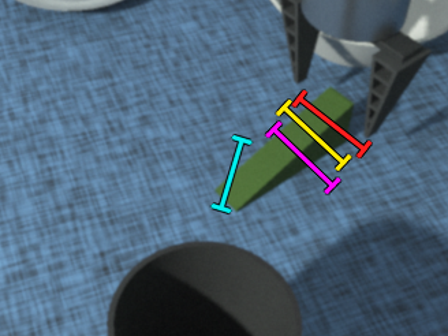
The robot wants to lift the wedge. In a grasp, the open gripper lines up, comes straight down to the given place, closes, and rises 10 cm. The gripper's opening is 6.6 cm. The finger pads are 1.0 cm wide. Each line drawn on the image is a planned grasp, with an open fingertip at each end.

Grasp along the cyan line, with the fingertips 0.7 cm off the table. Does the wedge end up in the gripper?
No.
